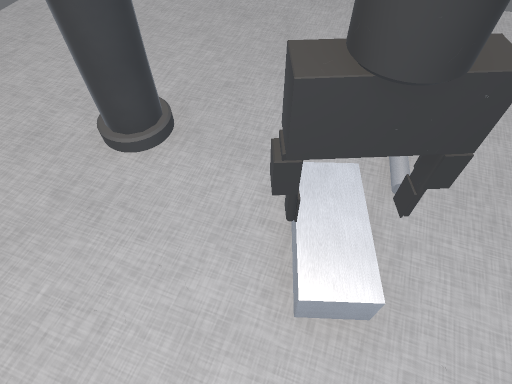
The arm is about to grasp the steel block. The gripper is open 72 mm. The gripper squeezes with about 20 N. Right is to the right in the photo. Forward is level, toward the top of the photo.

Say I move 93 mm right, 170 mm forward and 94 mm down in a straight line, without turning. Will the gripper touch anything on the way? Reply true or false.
true
